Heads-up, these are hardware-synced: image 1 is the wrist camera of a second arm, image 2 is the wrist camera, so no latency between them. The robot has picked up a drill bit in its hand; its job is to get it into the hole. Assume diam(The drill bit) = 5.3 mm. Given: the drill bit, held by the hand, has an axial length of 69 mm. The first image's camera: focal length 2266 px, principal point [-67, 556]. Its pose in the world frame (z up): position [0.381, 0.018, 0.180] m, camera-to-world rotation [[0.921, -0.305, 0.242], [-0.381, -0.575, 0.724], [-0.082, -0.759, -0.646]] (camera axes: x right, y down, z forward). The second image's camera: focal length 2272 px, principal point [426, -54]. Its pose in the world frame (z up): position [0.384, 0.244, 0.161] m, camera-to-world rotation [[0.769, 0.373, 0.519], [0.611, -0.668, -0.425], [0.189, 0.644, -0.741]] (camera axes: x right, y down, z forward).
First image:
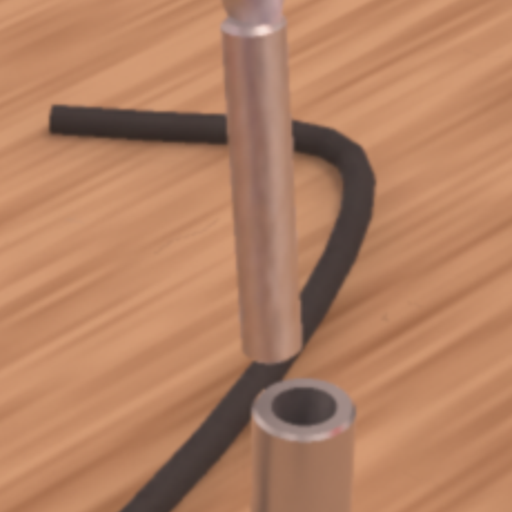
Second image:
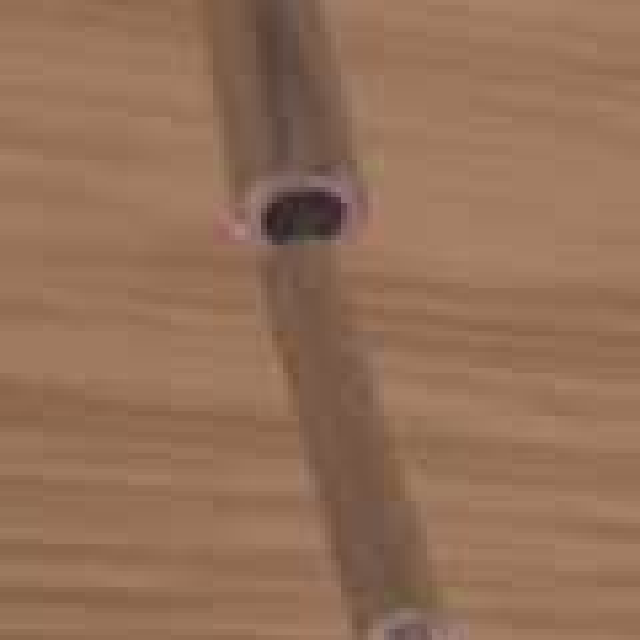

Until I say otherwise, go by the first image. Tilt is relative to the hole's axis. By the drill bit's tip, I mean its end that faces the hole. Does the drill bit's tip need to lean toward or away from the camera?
It needs to lean away from the camera.

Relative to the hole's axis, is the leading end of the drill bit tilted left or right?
right

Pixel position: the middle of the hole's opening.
[304, 406]

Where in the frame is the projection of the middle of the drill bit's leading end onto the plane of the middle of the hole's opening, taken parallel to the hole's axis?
[271, 407]

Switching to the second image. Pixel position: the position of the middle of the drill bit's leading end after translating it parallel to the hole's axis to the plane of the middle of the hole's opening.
[282, 194]

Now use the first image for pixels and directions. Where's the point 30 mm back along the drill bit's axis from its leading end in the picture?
[254, 31]

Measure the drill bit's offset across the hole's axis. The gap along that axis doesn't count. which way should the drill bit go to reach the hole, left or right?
right

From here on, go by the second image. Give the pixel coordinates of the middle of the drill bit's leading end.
[296, 262]

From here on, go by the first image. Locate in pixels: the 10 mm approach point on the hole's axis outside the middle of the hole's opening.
[306, 314]

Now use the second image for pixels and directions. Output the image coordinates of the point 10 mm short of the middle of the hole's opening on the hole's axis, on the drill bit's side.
[325, 331]

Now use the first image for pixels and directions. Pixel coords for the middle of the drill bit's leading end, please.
[272, 351]

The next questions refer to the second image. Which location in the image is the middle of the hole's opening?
[302, 218]

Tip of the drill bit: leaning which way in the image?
Left

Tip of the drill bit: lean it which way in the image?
Right

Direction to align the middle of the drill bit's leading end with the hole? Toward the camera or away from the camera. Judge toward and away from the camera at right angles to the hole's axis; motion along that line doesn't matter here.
away

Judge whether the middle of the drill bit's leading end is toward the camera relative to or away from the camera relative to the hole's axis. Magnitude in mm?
toward, 2.8 mm

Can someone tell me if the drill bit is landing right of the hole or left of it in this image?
It's landing left of it.
